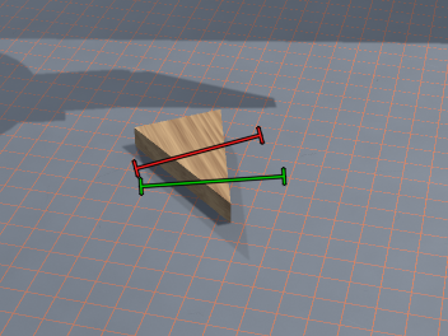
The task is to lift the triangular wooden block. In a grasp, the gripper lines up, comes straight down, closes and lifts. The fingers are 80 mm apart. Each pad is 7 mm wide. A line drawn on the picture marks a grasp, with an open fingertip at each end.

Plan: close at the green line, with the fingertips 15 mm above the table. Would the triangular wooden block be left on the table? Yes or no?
Yes
